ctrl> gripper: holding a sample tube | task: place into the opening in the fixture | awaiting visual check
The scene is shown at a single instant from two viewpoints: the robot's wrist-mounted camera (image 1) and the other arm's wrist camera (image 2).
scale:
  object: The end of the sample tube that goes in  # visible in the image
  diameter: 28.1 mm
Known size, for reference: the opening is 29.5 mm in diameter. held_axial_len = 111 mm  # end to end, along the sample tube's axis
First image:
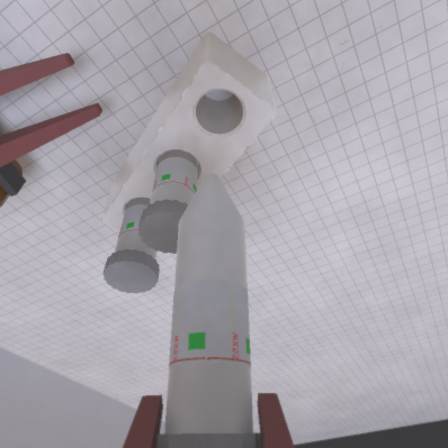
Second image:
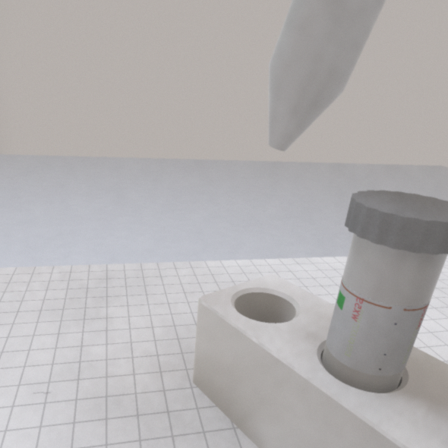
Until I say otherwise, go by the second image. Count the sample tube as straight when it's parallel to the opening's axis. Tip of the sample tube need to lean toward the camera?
Yes
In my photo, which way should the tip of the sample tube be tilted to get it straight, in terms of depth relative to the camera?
Toward the camera
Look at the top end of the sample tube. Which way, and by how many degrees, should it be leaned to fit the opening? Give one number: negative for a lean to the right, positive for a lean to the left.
+15°
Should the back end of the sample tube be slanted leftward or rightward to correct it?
It should be slanted leftward.
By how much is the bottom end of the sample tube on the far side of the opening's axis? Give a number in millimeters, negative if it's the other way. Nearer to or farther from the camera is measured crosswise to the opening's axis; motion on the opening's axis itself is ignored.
-3.4
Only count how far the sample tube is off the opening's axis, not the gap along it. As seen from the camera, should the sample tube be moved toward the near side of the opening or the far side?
far
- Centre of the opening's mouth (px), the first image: x=219, y=114
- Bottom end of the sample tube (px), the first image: x=212, y=178
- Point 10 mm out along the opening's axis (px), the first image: x=219, y=122
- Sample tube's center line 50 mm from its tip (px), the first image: x=211, y=280
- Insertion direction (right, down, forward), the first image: [-0.02, -0.70, 0.71]
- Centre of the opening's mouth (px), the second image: x=265, y=303
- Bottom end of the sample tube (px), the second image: x=276, y=147
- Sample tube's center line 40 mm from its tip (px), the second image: x=325, y=31
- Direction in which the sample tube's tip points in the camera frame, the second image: [-0.30, 0.81, 0.50]
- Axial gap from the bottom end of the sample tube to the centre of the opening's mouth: 71.2 mm
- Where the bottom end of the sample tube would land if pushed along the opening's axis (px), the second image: x=253, y=305
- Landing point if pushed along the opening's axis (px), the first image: x=213, y=106
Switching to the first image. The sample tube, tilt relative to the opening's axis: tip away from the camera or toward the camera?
Toward
